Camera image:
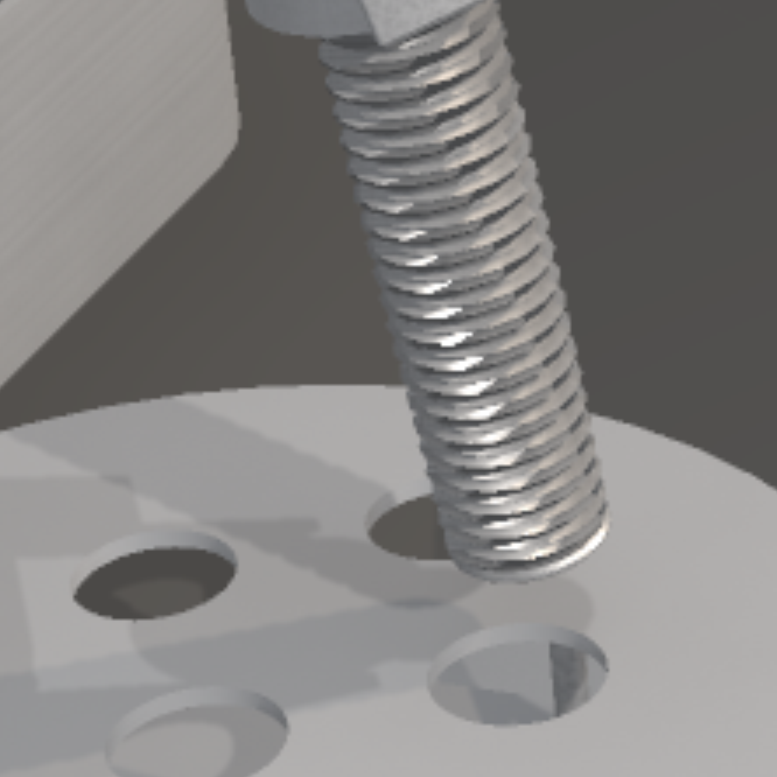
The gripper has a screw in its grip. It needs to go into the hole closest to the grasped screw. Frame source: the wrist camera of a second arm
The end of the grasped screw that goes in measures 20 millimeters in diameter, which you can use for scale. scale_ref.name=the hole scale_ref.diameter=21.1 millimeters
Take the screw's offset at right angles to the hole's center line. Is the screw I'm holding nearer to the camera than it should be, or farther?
It's farther than it should be.
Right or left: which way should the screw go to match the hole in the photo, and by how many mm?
Left, 3 mm
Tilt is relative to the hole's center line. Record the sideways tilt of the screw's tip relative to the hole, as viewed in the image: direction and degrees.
Right, 6.9°
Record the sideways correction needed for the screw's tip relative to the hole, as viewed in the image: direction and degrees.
Left, 6.9°
